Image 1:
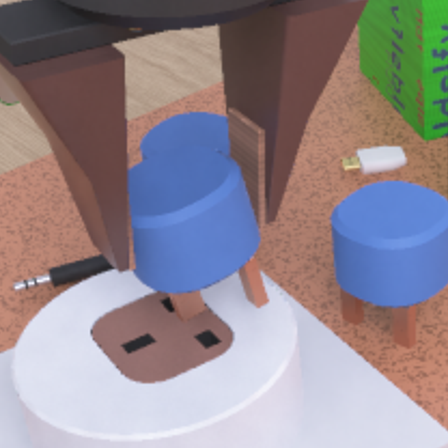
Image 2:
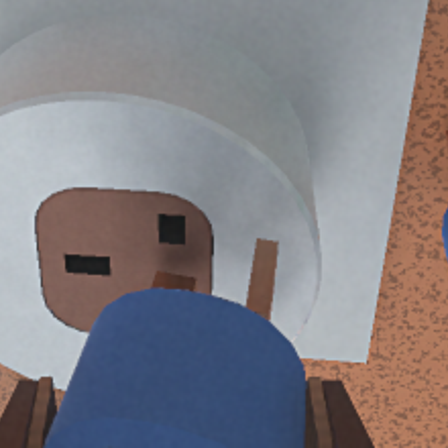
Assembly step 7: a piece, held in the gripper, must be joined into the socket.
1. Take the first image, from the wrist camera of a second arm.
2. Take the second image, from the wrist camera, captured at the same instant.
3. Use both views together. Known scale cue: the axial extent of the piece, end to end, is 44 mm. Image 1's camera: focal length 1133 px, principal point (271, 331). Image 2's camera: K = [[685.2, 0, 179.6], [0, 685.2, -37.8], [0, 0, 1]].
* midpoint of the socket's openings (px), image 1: (161, 333)
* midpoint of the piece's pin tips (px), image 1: (213, 302)
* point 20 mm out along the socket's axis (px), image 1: (150, 277)
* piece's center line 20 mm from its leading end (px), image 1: (194, 248)
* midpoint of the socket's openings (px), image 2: (124, 267)
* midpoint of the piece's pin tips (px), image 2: (214, 287)
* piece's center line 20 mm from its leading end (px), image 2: (194, 380)
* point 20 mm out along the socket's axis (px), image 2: (106, 361)
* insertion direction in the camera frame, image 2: [0.08, -0.41, 0.91]
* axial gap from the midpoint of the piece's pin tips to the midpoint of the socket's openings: 3.0 mm
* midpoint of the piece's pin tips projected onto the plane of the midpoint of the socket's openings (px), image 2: (215, 274)
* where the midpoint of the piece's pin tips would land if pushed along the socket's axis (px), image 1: (214, 310)
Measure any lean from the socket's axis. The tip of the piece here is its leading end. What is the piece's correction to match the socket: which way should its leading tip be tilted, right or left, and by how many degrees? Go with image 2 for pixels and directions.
Left, 8 degrees
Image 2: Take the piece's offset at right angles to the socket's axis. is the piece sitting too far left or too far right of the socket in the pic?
too far right
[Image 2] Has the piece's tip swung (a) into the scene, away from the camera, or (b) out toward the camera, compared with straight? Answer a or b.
a
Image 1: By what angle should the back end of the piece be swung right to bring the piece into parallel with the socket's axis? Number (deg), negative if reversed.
9
